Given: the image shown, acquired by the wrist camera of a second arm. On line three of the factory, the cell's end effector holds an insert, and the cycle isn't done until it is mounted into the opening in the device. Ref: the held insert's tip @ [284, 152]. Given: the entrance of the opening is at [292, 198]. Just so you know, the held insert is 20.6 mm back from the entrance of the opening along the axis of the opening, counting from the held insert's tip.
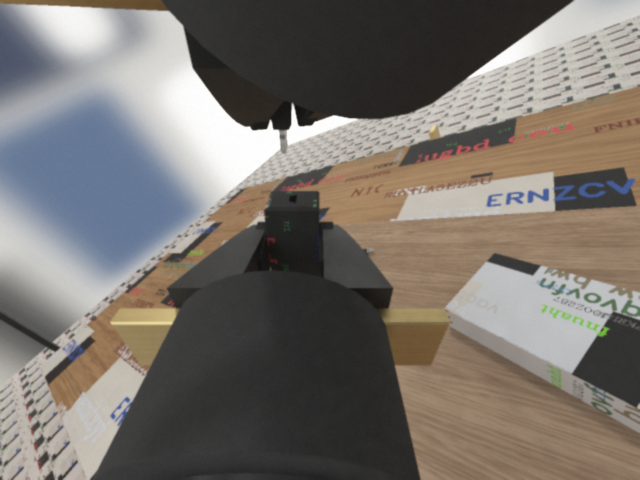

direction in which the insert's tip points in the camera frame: [0.00, 0.83, 0.56]
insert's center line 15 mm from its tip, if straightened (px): [281, 111]
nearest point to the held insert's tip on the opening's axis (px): [290, 151]
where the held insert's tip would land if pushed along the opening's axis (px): [287, 199]
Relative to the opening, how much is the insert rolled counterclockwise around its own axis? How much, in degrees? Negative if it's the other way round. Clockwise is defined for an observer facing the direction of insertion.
-1
